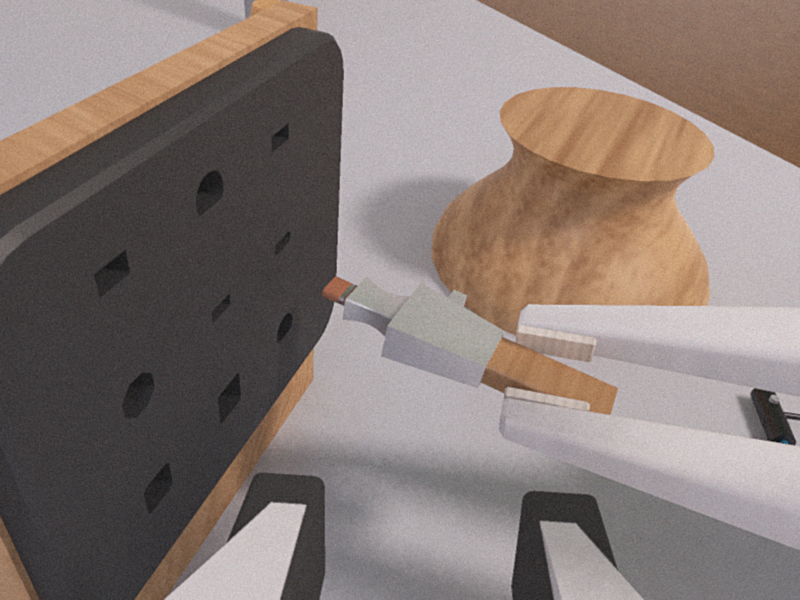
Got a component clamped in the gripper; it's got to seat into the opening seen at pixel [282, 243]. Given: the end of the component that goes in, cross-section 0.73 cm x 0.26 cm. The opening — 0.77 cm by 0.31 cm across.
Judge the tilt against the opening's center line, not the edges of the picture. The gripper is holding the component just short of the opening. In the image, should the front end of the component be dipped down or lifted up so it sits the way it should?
down
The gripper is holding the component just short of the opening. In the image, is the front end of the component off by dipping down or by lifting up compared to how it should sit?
up
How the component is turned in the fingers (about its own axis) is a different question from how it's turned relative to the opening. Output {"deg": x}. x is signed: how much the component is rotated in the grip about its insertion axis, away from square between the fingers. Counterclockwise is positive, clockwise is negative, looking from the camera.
{"deg": -12}
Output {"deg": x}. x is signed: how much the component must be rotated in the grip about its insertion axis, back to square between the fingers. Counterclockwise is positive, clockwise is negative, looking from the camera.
{"deg": 12}
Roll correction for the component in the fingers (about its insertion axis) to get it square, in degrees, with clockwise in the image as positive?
-12°
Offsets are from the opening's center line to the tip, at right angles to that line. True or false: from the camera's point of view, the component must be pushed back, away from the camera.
False
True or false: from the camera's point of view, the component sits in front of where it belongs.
False
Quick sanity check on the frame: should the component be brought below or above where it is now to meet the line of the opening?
Above
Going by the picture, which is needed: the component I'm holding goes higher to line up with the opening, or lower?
higher
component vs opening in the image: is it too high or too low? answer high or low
low
